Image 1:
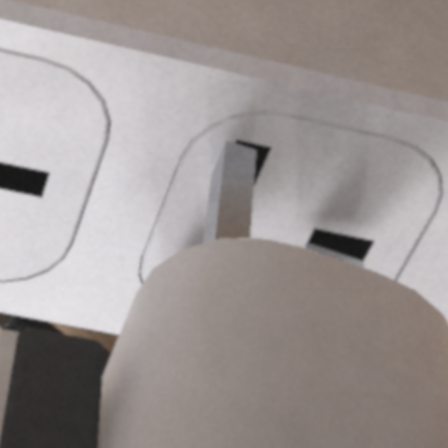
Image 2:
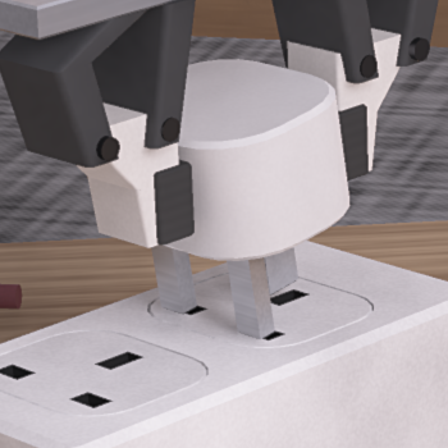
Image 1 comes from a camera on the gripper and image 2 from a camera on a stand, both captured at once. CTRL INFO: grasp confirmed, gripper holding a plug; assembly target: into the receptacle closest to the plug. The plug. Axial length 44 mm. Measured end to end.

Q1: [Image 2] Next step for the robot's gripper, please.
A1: Swing the plug's tail end 6° right and 6° away from the camera, pivoting on its leading end. Move the plug 1.6 mm right and 1.0 mm away from the camera. Then push it straight in.
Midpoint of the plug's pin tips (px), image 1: x=276, y=241
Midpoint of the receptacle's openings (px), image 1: x=286, y=235
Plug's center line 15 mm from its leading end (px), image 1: x=272, y=345
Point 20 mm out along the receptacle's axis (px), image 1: x=307, y=383
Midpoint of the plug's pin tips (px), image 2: x=251, y=301
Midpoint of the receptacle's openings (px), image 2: x=259, y=307
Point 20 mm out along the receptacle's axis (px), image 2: x=256, y=212
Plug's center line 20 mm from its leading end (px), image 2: x=237, y=210
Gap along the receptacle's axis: 1.7 mm
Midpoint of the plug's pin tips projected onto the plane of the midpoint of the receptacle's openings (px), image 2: x=251, y=309
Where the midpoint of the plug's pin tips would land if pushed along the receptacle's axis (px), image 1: x=274, y=230
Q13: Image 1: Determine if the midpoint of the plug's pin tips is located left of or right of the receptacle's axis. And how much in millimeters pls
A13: 1.5 mm left
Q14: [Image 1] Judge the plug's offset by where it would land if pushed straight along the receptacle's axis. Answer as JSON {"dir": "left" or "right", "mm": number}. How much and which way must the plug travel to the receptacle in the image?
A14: {"dir": "right", "mm": 1.5}
